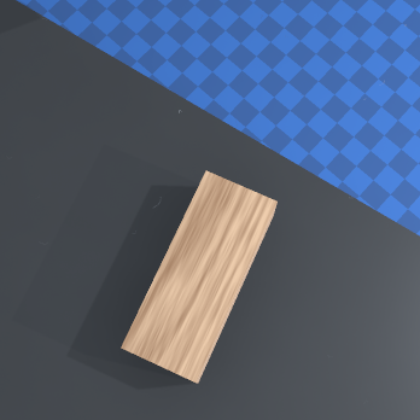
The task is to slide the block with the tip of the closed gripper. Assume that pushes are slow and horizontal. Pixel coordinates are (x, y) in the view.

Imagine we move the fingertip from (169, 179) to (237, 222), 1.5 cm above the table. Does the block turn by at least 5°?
Yes
